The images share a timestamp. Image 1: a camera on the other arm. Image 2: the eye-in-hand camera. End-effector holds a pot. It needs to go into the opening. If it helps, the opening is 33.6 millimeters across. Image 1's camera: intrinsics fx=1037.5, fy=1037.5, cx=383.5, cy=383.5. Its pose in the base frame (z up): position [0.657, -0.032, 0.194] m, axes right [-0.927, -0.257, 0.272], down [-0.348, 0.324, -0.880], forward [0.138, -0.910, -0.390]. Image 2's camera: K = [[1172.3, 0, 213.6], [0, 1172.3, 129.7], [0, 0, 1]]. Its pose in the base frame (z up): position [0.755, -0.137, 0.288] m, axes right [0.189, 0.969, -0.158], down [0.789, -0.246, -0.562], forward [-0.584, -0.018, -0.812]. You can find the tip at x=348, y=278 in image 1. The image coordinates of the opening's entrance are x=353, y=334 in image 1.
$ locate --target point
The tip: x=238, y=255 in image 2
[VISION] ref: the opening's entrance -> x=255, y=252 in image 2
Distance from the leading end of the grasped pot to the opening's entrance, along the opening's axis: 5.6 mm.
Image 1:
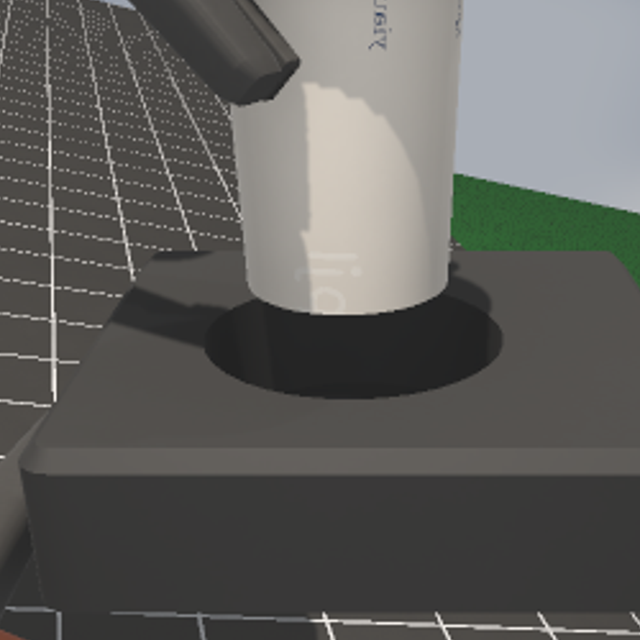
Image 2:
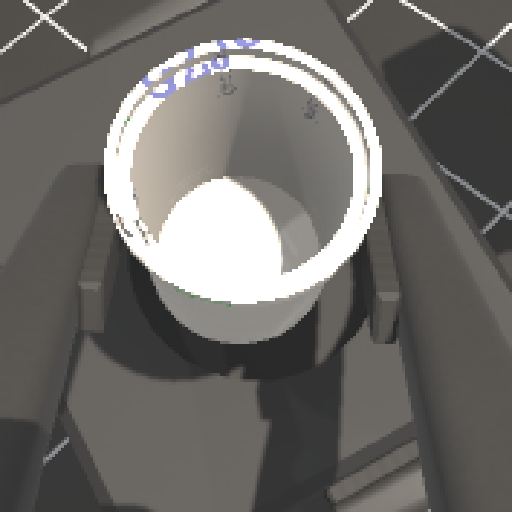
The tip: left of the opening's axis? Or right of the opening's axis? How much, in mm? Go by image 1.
left, 0.6 mm

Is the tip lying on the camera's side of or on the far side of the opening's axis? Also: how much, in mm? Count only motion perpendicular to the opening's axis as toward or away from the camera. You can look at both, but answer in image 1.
far side, 2.9 mm

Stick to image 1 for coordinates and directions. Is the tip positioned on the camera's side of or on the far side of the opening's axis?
far side

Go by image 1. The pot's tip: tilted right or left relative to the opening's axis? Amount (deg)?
0°
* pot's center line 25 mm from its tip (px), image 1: x=343, y=47
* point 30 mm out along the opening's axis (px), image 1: x=350, y=57
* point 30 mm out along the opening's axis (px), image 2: x=261, y=178
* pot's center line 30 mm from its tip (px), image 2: x=242, y=180
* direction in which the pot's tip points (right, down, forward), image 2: [0.01, 0.36, 0.93]
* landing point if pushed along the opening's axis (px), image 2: x=238, y=267
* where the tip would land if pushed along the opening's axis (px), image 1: x=348, y=324

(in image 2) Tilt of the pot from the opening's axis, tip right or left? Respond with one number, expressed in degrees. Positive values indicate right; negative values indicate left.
0
